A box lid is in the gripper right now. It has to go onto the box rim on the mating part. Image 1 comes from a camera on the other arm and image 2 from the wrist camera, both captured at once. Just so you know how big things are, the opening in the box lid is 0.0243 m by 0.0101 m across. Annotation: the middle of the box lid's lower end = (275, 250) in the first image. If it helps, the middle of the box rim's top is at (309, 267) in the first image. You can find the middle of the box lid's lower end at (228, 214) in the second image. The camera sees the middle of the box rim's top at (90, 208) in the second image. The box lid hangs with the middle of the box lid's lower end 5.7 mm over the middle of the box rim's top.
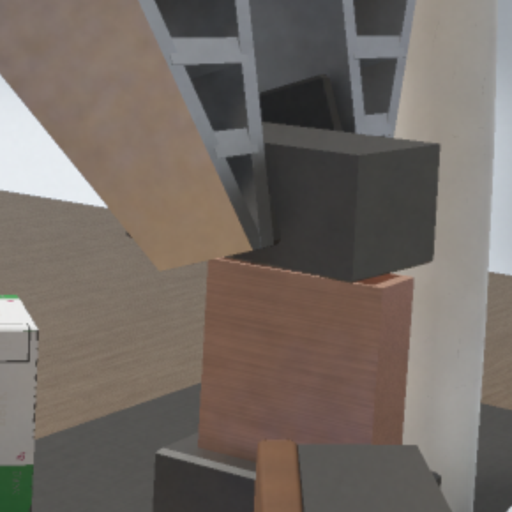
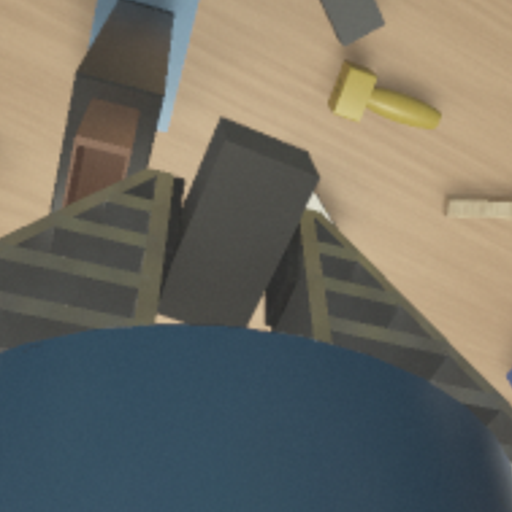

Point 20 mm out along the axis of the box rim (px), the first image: (320, 98)
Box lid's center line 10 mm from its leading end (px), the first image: (279, 154)
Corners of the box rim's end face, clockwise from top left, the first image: (208, 258), (244, 248), (414, 277), (382, 288)
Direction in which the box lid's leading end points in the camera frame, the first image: [-0.03, 0.99, 0.14]
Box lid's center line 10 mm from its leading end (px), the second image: (232, 241)
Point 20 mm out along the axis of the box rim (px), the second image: (73, 262)
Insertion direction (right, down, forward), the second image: [-0.12, -0.45, 0.88]
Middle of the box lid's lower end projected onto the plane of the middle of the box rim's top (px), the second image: (226, 201)
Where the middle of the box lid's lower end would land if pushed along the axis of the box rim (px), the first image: (272, 304)
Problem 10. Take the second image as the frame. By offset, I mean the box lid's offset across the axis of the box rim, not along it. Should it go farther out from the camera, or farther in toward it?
Farther out from the camera, 3.8 mm.
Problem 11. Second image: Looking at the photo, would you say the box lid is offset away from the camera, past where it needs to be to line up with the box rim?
No
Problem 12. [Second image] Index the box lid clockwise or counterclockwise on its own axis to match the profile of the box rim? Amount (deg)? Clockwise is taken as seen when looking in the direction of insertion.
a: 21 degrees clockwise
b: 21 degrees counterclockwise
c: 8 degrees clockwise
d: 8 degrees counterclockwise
d
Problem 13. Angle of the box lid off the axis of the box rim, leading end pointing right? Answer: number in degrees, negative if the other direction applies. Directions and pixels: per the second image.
-1
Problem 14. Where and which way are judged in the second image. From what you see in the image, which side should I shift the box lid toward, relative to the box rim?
The left
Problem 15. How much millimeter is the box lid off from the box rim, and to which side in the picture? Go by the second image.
21.6 mm to the right
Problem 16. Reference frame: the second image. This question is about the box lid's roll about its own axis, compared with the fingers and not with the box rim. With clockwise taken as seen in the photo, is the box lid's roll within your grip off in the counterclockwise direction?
No
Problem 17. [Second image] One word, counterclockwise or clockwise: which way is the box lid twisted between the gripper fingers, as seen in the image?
clockwise
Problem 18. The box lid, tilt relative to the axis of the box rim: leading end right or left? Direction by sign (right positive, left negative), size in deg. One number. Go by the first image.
1
